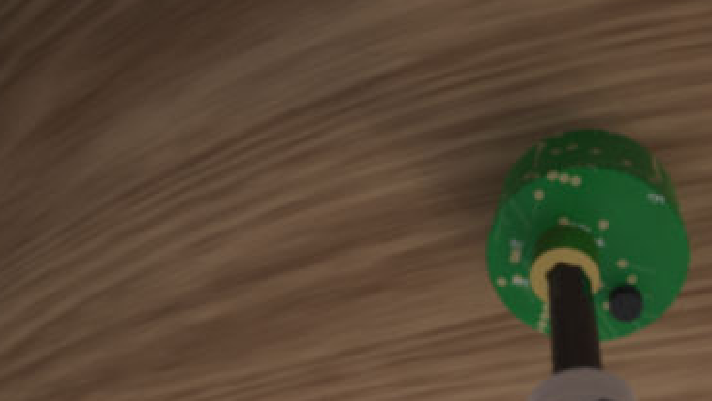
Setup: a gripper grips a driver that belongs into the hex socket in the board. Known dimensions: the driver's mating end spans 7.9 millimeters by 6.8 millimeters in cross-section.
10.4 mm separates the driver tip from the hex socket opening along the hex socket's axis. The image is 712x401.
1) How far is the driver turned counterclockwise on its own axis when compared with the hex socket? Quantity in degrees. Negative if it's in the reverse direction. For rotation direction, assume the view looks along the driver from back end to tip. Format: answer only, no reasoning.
15.5
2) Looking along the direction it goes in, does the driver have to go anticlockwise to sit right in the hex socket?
No
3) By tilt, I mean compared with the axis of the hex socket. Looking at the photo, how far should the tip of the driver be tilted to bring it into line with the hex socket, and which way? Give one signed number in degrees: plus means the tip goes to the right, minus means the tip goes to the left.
4.4°
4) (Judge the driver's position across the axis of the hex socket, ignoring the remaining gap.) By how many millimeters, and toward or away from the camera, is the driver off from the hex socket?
6 mm toward the camera.
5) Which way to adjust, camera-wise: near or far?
Far.
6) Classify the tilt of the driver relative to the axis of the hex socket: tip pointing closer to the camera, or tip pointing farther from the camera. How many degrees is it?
closer, 1.2°
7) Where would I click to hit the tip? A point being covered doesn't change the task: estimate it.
[569, 280]
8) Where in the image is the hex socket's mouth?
[564, 278]
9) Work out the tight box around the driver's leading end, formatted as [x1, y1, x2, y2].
[551, 266, 586, 293]
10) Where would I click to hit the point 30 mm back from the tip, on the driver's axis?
[579, 388]
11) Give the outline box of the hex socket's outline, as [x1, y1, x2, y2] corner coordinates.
[545, 262, 583, 294]
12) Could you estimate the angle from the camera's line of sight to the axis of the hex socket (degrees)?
30.8°
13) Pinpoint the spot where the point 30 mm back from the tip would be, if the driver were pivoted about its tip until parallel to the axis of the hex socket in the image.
[563, 384]
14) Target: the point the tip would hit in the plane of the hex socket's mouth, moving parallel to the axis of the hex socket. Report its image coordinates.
[570, 253]
